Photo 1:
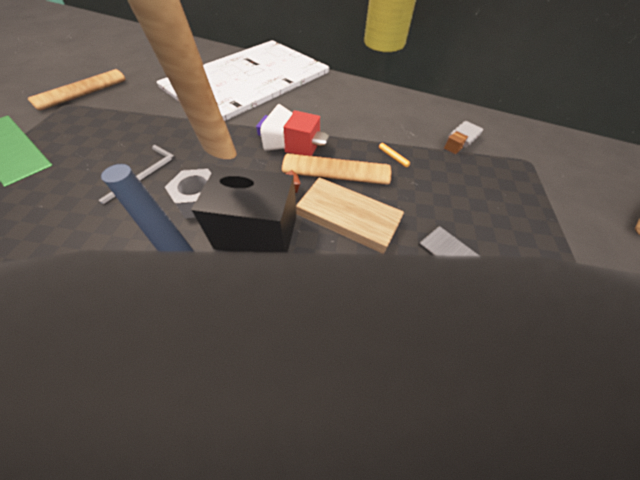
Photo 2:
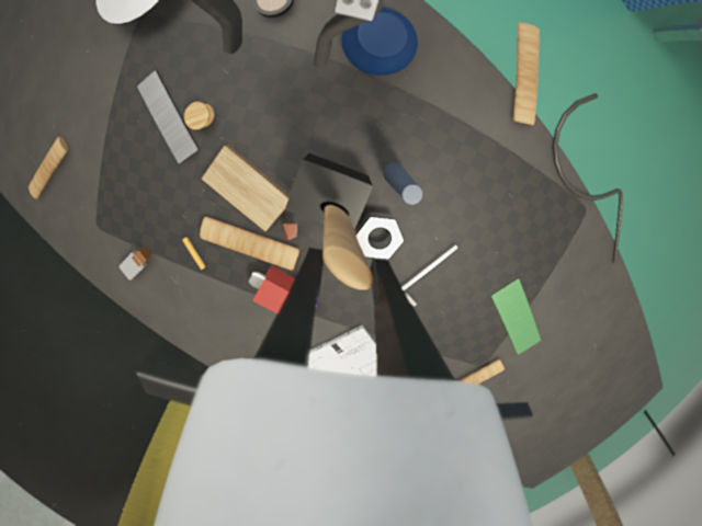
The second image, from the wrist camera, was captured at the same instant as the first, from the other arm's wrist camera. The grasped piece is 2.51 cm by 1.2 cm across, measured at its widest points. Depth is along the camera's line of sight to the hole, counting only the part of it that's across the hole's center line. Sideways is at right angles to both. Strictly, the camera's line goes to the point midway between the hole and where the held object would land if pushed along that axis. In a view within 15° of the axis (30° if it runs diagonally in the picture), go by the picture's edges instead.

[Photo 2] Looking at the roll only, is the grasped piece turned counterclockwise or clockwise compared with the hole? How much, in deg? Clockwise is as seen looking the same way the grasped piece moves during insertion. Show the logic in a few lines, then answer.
Across its tip, its midline runs from [334, 222] to [343, 213]
Matched to the hole, that would run from [336, 224] to [341, 212]
So it's rolled about 21° clockwise
Answer: Clockwise, 21 deg
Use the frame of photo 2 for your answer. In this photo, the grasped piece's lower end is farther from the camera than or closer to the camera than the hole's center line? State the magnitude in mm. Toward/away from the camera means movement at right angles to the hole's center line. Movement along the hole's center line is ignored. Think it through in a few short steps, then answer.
Photo 2: tip at [338, 218], hole at [334, 210]
Photo 1: tip at [219, 150], hole at [236, 182]
Let g be the gap along the axis, d the offset away from photo 2's camera, and s the offset to the right in photo 2
s ≈ 3.7 mm
In photo 2 it looks 5.4 mm out along the axis: 0.28 g + 0.96 d - 0.02 s = 5.4
In photo 1 it looks 20.6 mm out along the axis: 0.75 g + 0.65 d + 0.15 s = 20.6
Solving: g = 29.2 mm, d = -2.8 mm
Answer: Closer, 2.8 mm
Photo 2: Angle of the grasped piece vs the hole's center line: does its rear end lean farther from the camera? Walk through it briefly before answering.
Tip at [338, 218]
50 mm back along its center line: [342, 235]
If it were straight, that would be at [337, 244]
The difference has a component of 9.6 px closer to the camera
At about 1.62 px/mm, that's 9.6 / 1.62 = 5.9 mm
Its rear end leans asin(5.9 / 50) = 7° that way, so its tip points farther from the camera
Answer: No
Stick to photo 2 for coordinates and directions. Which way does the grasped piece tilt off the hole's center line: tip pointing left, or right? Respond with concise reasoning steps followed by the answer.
Tip at [338, 218]
50 mm back along its center line: [342, 235]
If it were straight, that would be at [337, 244]
The difference has a component of 4.0 px right
At about 1.75 px/mm, that's 4.0 / 1.75 = 2.3 mm
Its rear end leans asin(2.3 / 50) = 3° that way, so its tip points left
Answer: Left
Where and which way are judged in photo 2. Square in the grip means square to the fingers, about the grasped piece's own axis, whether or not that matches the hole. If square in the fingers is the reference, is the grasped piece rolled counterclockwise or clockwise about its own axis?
Clockwise
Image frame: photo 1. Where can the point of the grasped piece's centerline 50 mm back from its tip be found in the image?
[183, 67]
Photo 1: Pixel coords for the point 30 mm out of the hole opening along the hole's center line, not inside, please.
[225, 146]
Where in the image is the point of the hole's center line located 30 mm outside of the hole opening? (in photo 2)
[333, 221]
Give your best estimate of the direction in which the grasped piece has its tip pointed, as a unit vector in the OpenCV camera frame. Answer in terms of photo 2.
[-0.07, -0.33, 0.94]
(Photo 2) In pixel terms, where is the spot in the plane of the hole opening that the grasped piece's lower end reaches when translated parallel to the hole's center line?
[339, 207]
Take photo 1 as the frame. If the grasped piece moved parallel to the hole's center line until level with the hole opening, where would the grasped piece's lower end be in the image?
[231, 185]
